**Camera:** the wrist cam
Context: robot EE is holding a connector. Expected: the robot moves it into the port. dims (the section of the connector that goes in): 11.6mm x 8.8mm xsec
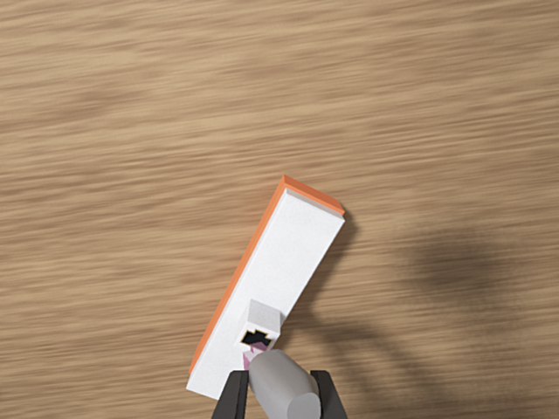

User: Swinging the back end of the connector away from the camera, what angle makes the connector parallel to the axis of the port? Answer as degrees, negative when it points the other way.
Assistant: 29
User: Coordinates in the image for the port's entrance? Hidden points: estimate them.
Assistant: (256, 341)
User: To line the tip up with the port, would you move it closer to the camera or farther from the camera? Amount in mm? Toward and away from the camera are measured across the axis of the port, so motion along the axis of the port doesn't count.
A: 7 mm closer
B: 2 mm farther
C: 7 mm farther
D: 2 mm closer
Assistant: B
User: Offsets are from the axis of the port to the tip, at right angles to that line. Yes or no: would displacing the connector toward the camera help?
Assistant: No
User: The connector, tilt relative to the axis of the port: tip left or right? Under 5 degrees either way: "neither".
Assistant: left
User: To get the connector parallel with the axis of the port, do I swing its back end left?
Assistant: yes
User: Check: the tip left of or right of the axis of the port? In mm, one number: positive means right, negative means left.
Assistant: 1
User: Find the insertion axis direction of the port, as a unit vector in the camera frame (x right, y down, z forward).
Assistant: [0.00, -0.33, 0.94]
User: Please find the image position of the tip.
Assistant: (256, 356)
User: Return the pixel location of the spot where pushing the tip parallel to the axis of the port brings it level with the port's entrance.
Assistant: (258, 337)
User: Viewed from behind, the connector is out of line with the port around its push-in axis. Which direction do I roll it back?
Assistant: Clockwise
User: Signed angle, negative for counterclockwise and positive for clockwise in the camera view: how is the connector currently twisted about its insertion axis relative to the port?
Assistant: -26°
